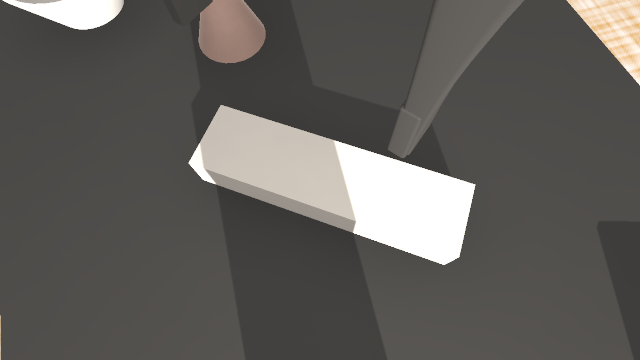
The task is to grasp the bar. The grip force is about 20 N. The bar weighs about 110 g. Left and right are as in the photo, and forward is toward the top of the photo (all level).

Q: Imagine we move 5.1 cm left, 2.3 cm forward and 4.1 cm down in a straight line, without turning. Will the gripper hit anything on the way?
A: No.
